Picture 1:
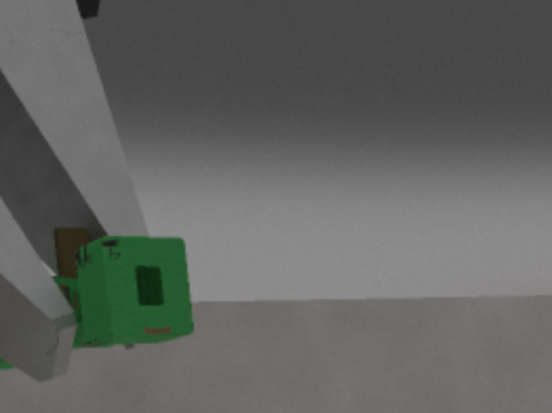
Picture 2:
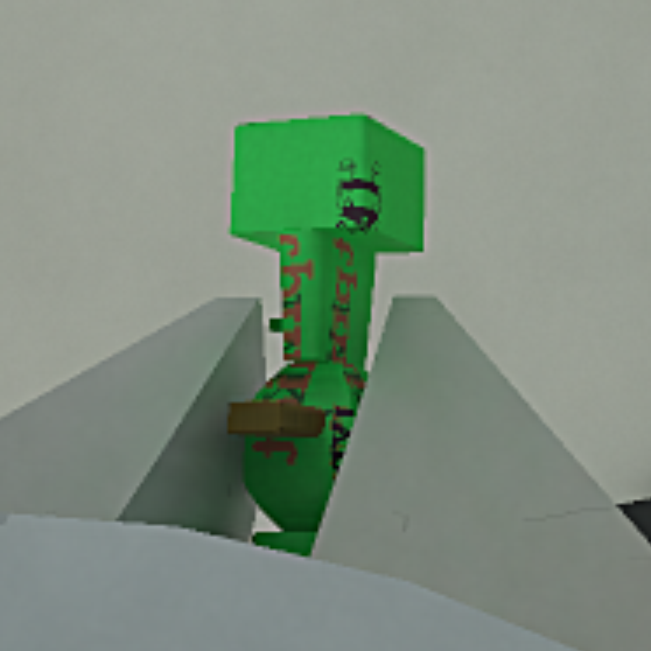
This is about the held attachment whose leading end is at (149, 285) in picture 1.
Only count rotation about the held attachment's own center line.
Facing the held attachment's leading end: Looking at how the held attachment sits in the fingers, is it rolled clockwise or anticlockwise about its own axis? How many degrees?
17.6° clockwise
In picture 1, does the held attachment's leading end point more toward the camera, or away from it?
Toward
